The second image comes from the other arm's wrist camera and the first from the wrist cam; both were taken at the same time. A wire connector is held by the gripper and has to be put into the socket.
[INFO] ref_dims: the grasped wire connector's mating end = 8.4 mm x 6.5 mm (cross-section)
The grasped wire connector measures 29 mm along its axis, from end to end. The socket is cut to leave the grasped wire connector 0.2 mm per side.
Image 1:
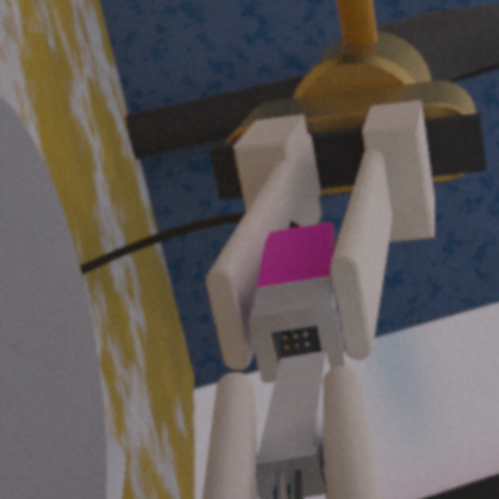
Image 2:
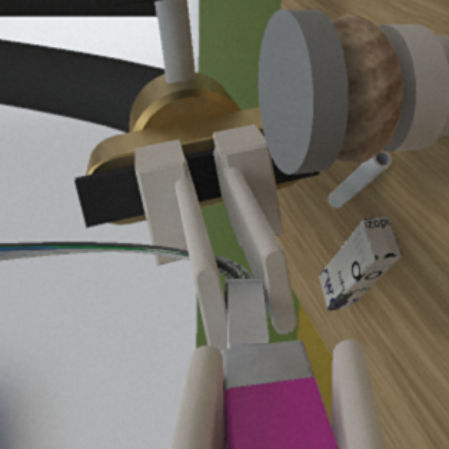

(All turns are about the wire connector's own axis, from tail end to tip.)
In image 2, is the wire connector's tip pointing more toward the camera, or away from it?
Toward
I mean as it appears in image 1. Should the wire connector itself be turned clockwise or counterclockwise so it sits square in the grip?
Clockwise
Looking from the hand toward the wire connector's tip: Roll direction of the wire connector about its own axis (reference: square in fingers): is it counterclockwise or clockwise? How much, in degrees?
12 deg counterclockwise
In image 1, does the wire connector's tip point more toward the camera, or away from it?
Away
